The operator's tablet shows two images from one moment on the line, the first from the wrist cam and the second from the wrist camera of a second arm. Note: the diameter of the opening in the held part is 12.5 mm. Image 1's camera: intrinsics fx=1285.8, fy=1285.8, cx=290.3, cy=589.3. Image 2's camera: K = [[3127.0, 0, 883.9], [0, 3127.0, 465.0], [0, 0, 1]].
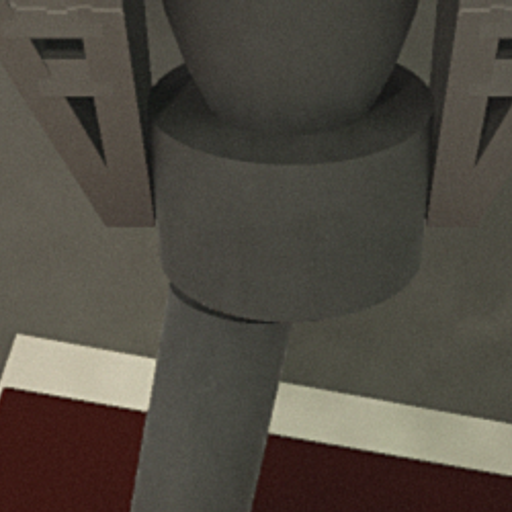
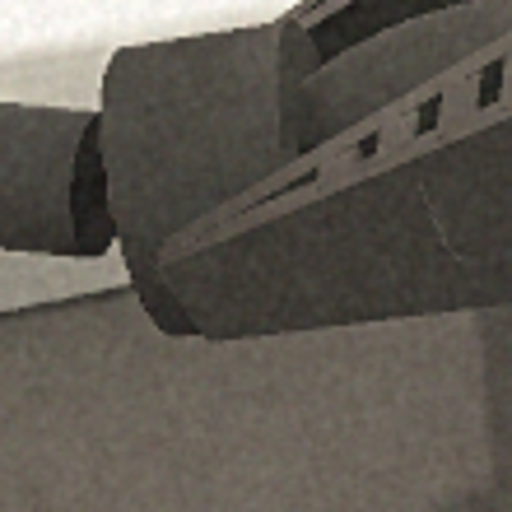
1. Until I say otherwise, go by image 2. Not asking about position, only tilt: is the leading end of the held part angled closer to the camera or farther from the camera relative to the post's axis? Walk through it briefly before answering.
If it were straight, the held part would be seen about 69° from end-on
It's seen about 75° from end-on
Its back end leans 75 - 69 = 6° farther from the camera, so its leading end points closer to the camera
Final answer: Closer
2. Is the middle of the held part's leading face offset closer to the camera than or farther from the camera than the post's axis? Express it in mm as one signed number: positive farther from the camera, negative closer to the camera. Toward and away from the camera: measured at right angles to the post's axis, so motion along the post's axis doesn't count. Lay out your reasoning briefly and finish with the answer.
Image 2: leading end at [147, 193], post at [99, 185]
Image 1: leading end at [290, 252], post at [233, 295]
Let g be the gap along the axis, d the offset away from image 2's camera, and s the offset downward in image 2
s ≈ 0.2 mm
In image 2 it looks 3.6 mm out along the axis: 0.93 g + 0.37 d = 3.6
In image 1 it looks 4.1 mm across the axis (right is positive): -0.87 d + 0.5 s = 4.1
Solving: g = 5.7 mm, d = -4.6 mm
Final answer: -4.6
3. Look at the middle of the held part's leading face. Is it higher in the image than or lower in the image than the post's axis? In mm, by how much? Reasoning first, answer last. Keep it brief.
Leading end at [147, 193], post at [99, 185]
Gap along the axis ≈ 5.7 mm
Pushed straight on, it lands at [76, 186]
Its miss has a component of 2.7 px down in the image
Scale that way ≈ 12.9 px/mm
Offset = 2.7 / 12.9 = 0.2 mm
Final answer: 0.2 mm lower
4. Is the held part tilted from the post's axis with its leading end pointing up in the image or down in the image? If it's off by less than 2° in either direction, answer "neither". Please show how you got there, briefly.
Leading end at [147, 193]
10 mm back along its center line: [275, 172]
If it were straight, that would be at [273, 205]
The difference has a component of 33.1 px up in the image
At about 13.11 px/mm, that's 33.1 / 13.11 = 2.5 mm
Its back end leans asin(2.5 / 10) = 14° that way, so its leading end points down in the image
Final answer: Down
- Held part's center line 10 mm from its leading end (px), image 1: [290, 140]
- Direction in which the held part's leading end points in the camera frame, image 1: [0.00, 0.72, 0.70]
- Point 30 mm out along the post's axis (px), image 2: [470, 223]
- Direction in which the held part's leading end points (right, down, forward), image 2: [-0.99, 0.15, 0.05]
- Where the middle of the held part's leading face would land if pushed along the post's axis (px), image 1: [277, 313]
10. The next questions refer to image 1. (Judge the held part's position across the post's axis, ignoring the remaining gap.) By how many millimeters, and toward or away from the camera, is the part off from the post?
2.0 mm toward the camera.
